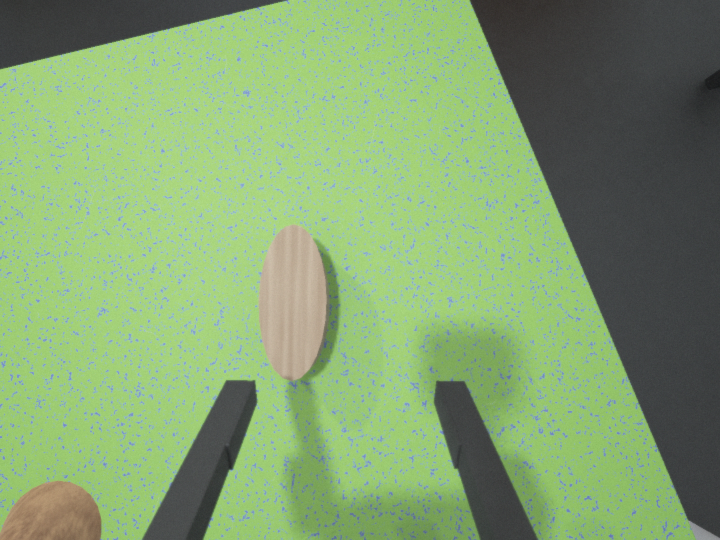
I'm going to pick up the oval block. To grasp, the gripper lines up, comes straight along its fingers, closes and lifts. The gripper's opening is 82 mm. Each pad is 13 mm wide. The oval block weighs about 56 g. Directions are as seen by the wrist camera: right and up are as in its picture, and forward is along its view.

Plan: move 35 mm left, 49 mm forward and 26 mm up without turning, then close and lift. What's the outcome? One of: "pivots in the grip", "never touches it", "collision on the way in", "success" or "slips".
success

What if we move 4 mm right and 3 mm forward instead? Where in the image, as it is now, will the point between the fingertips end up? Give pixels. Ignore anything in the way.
(355, 389)
